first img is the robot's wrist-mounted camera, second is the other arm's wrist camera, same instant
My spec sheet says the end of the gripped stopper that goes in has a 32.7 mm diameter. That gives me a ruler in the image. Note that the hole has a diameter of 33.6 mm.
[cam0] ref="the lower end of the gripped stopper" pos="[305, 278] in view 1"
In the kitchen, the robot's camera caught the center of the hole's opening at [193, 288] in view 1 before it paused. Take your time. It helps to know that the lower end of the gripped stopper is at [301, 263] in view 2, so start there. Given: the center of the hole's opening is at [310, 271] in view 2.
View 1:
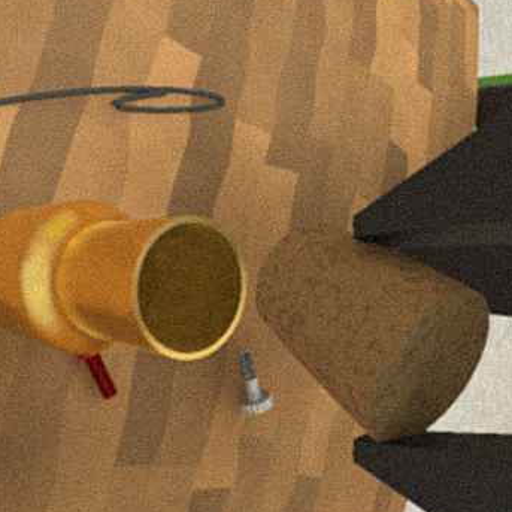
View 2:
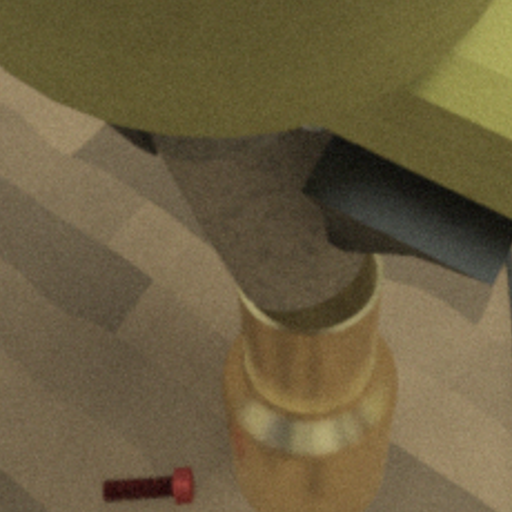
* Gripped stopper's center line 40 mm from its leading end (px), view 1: [428, 367]
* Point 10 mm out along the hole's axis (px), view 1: [218, 291]
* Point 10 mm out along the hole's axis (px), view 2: [310, 247]
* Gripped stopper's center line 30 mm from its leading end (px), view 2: [257, 153]
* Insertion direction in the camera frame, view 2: [0.00, 0.56, 0.83]
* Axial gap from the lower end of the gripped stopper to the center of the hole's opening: 25 mm
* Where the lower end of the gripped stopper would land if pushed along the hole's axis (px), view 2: [301, 321]
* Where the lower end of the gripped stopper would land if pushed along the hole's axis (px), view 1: [235, 273]
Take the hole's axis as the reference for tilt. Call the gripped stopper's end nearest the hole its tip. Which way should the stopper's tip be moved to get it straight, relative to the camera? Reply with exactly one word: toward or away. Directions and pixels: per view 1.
toward
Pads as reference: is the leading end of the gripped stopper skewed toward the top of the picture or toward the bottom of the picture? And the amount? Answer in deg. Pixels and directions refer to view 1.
Up, 29°
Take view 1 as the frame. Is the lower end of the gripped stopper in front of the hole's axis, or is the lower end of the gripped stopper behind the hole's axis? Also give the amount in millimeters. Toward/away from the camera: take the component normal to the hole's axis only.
Behind, 14 mm
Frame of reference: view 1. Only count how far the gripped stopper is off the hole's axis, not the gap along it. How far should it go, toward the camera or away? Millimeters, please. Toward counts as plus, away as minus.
+14 mm
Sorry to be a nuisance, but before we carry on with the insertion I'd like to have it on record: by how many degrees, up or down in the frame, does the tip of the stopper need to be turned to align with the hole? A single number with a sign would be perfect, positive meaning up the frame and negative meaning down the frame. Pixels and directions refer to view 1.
-21°
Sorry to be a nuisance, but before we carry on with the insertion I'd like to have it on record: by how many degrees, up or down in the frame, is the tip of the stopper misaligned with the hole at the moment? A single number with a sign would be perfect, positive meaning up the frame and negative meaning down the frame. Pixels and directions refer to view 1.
+21°
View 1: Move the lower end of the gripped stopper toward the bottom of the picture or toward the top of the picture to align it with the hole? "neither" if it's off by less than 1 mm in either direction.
Down
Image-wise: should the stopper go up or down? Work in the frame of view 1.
Down
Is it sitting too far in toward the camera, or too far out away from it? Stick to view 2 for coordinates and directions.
Too far in toward the camera
